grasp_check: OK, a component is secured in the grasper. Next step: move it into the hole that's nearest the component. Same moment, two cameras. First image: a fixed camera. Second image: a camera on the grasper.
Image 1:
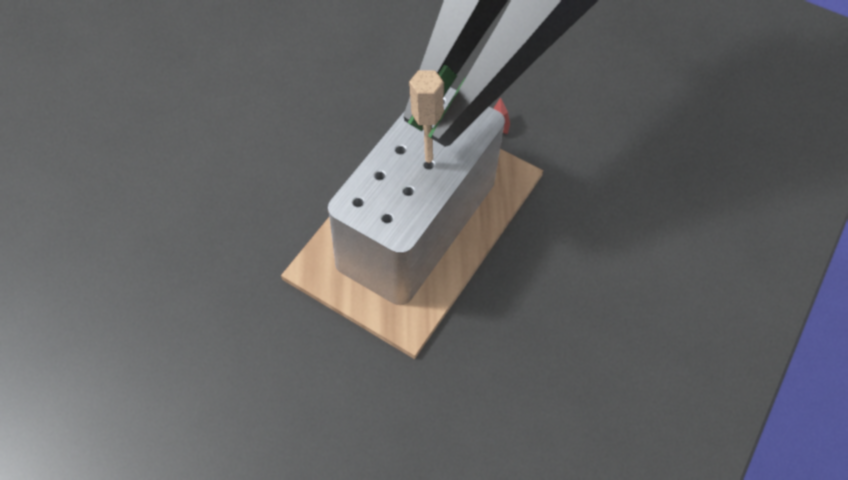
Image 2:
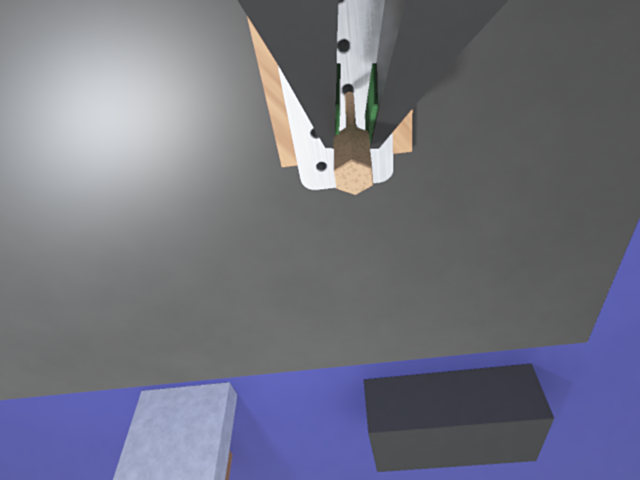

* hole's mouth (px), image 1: (428, 164)
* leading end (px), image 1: (429, 158)
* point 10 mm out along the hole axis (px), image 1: (429, 152)
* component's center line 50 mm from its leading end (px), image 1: (426, 95)
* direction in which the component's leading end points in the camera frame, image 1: [0.04, 0.50, 0.87]
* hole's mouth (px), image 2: (348, 90)
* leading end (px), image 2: (349, 96)
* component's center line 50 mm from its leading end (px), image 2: (352, 162)
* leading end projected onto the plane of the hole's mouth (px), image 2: (348, 91)
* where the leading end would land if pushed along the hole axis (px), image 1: (428, 165)
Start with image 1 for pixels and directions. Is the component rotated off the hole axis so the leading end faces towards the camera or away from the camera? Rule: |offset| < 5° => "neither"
neither
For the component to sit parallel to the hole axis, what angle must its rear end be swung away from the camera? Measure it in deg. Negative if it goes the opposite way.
1
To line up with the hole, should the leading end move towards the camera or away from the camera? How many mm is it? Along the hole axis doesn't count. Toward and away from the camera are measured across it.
away, 0.5 mm
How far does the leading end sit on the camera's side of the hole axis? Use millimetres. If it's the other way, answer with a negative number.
0.5
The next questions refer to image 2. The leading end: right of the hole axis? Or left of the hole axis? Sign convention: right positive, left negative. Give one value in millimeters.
0.2
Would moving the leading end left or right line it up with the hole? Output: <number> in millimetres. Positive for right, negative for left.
-0.2
